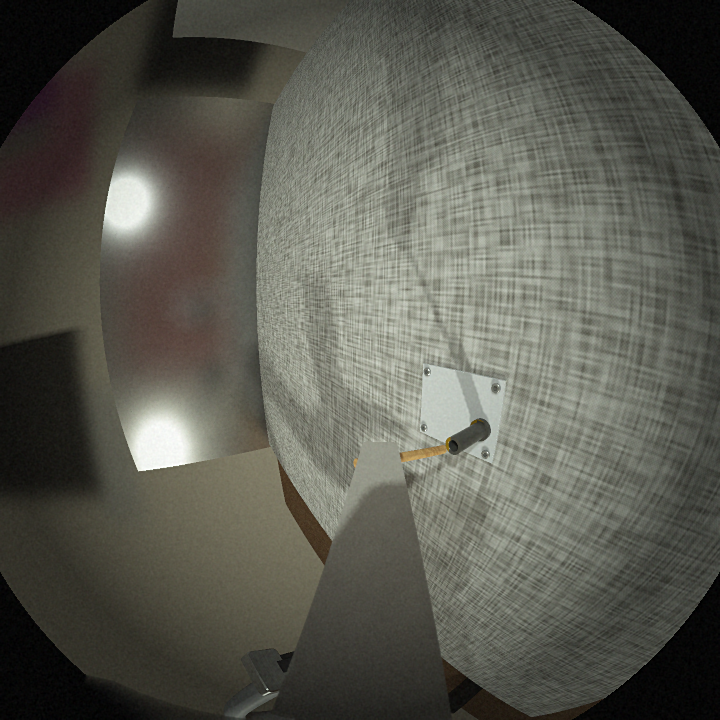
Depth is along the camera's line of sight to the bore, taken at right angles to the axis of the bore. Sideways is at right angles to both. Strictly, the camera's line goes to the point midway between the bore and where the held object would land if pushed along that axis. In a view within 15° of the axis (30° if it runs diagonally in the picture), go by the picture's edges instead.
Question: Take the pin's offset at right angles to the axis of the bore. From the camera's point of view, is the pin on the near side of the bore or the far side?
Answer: The far side.

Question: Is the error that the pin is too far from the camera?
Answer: Yes

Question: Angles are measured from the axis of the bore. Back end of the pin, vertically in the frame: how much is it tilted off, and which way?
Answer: 12°, up

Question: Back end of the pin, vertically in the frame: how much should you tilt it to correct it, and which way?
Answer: 12°, down

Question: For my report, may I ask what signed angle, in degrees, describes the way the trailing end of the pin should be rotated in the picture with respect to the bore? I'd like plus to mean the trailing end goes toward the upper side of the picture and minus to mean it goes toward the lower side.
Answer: -12°
